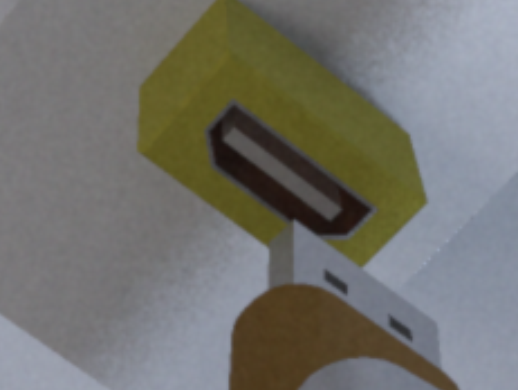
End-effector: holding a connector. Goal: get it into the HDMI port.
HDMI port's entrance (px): (283, 179)
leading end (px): (345, 288)
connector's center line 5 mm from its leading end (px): (346, 330)
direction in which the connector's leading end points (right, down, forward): [0.09, -0.59, 0.80]
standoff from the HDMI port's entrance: 12 mm
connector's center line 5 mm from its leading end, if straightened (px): (351, 323)
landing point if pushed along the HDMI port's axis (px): (333, 212)
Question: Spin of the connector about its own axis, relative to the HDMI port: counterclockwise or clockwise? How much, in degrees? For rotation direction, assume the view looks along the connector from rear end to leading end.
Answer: 0°
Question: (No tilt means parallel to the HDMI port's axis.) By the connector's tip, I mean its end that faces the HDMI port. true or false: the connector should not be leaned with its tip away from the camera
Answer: false
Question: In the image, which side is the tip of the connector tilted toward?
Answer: Right
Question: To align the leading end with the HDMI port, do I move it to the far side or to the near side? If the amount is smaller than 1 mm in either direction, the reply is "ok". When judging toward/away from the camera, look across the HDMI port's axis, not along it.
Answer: near side
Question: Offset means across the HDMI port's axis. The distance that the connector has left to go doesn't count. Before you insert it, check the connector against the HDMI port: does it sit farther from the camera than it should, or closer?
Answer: Farther
